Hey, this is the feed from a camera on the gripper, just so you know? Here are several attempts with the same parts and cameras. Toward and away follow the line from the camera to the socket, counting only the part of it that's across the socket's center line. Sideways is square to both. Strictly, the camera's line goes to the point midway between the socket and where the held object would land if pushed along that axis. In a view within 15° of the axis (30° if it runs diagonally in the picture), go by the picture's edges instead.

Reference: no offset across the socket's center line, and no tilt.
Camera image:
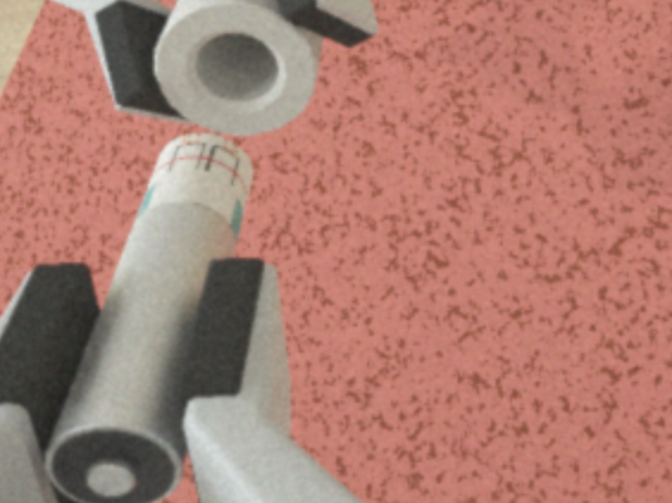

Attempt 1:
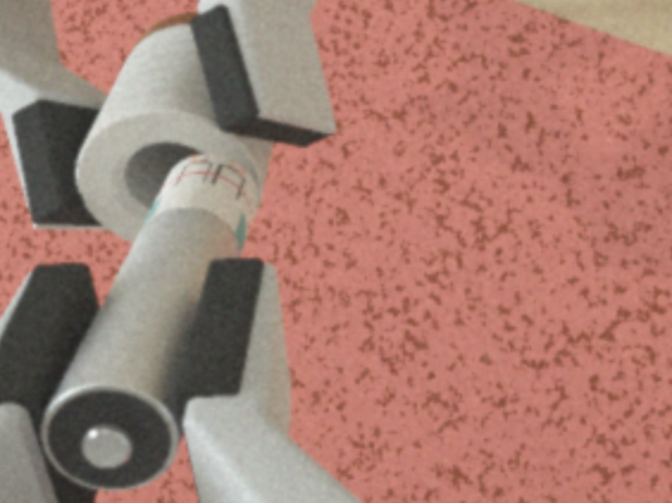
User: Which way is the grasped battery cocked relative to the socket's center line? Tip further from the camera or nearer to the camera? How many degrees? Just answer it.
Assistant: Further, 9 degrees
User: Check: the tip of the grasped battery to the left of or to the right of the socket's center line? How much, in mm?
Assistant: Right, 6.5 mm
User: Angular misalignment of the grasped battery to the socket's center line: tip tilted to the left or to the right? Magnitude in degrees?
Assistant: Right, 4 degrees
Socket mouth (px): (169,185)
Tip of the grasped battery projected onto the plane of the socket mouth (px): (213,188)

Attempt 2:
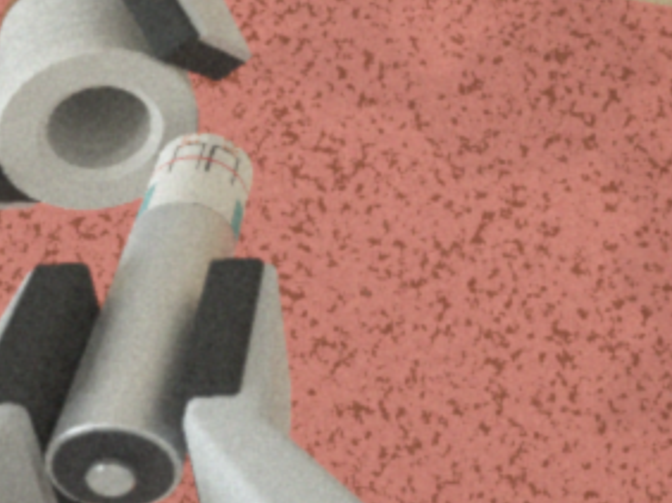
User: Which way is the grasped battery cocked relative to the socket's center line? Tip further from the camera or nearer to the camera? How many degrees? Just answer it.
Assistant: Further, 1 degree
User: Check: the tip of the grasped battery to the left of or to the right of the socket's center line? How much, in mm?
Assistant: Right, 13.7 mm
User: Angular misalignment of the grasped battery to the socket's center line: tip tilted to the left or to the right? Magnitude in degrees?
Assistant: Right, 20 degrees
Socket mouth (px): (100,133)
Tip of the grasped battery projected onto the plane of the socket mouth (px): (201,152)

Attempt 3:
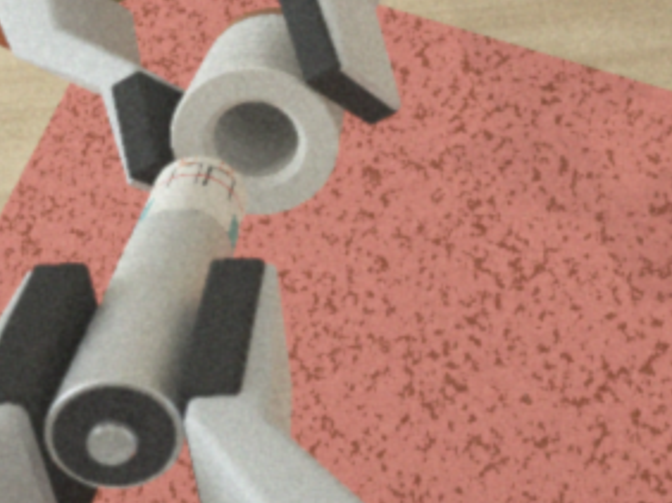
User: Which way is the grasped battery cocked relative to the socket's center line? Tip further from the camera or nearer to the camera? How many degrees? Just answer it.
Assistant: Further, 2 degrees
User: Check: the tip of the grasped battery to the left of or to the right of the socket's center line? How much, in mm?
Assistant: Left, 5.0 mm
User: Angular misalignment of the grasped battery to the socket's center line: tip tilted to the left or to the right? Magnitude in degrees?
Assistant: Left, 2 degrees
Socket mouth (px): (254,143)
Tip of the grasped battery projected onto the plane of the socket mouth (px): (221,147)

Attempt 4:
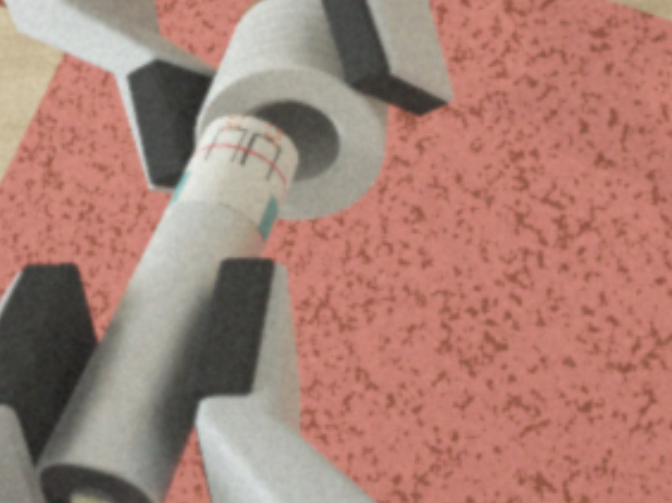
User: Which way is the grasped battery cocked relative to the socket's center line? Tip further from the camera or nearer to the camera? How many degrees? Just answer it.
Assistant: Nearer, 16 degrees
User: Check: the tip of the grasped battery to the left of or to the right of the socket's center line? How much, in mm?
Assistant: Left, 5.5 mm
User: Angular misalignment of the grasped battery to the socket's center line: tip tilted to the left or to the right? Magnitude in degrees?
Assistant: Right, 6 degrees
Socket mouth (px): (290,147)
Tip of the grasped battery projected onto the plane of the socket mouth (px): (254,139)

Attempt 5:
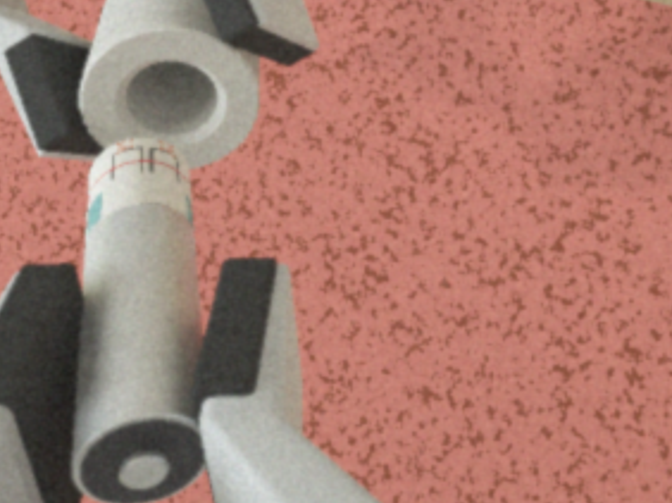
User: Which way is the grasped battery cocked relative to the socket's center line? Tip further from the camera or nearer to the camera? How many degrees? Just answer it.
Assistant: Further, 2 degrees
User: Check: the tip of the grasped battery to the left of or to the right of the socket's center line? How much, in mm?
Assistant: Left, 3.1 mm
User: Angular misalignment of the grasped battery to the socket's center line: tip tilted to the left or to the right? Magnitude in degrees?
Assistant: Left, 6 degrees
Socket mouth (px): (171,103)
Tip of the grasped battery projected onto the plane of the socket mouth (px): (149,118)
